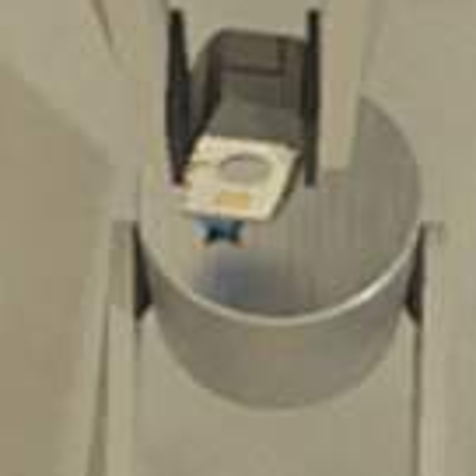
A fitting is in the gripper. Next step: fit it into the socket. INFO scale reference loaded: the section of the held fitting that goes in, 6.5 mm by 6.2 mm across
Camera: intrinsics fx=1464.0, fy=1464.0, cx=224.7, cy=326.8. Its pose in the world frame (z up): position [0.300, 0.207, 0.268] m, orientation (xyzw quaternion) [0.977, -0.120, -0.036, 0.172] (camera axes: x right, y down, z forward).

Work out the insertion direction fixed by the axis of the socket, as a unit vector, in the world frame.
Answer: [-0.16, -0.67, -0.73]
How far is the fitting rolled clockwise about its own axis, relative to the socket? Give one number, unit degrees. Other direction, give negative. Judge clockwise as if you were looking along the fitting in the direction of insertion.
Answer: 0
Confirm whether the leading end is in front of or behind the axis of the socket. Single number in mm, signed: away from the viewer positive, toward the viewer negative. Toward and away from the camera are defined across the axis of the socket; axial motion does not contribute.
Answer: -2.5
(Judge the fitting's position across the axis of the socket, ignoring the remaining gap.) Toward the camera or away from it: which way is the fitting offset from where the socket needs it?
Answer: Toward
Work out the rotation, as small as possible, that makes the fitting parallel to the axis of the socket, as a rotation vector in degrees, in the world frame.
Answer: [-2, -8, 8]
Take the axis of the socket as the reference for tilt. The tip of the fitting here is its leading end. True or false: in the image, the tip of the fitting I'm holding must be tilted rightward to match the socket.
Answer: True
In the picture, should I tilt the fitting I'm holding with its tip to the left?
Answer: No
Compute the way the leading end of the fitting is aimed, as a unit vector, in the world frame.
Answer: [-0.34, -0.62, -0.71]
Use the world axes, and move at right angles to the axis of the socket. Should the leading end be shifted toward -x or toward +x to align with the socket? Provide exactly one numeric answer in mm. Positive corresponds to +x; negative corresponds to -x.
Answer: +1.1
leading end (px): (215,212)
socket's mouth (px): (223,224)
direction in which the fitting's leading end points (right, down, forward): [-0.16, 0.39, 0.91]
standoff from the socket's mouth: 8.2 mm
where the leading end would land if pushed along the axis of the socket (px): (217,241)
